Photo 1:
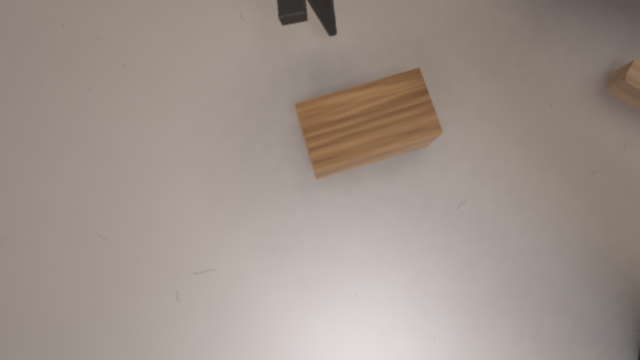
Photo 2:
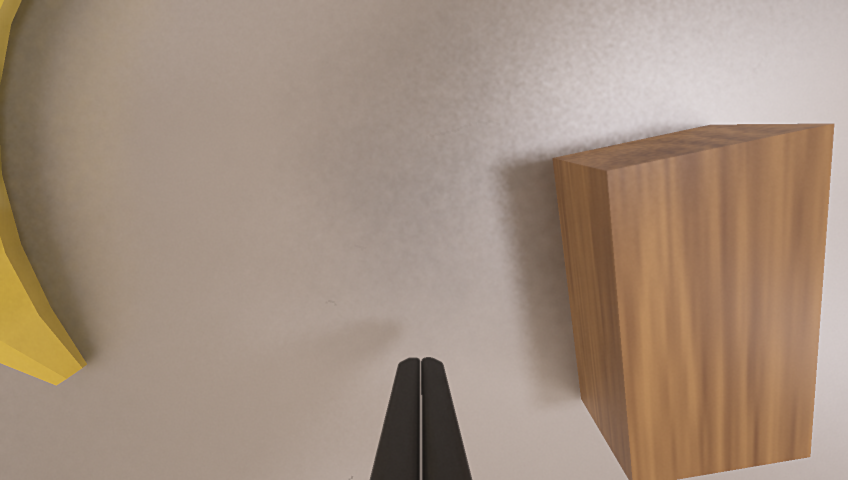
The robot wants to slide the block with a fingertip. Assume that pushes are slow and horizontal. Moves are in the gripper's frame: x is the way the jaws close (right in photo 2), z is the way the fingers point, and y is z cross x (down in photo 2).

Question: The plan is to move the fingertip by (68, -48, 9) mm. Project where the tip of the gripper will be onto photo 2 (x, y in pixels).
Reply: (710, 182)

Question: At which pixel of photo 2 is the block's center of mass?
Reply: (673, 298)

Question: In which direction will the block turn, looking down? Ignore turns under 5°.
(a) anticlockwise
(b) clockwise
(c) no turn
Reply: b

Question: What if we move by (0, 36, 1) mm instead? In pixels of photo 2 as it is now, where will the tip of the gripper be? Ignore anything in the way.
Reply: (420, 447)

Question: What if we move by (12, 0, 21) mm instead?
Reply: (458, 315)

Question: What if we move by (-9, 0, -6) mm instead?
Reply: (386, 381)

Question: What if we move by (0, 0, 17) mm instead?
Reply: (420, 323)

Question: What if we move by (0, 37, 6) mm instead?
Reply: (420, 435)
